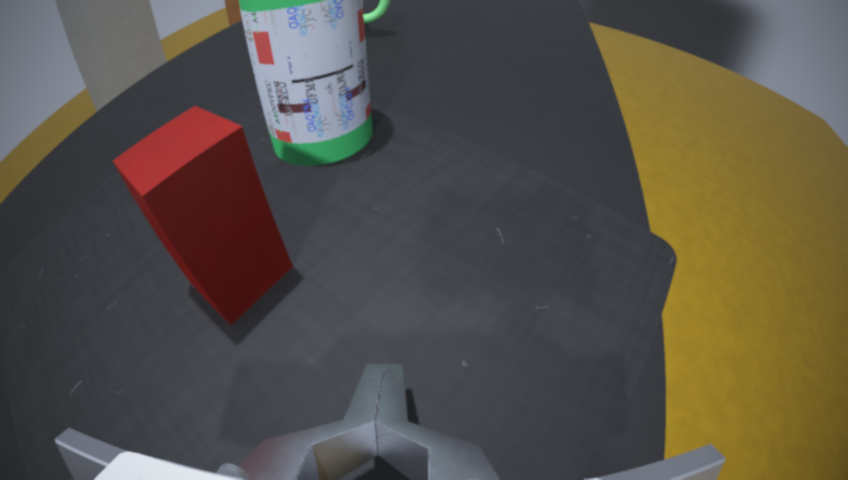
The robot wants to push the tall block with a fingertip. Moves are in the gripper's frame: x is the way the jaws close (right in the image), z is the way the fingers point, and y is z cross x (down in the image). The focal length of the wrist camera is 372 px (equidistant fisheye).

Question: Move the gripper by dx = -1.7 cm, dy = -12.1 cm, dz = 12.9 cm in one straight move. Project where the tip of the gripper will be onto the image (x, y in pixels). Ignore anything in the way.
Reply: [371, 87]

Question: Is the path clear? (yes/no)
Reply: no
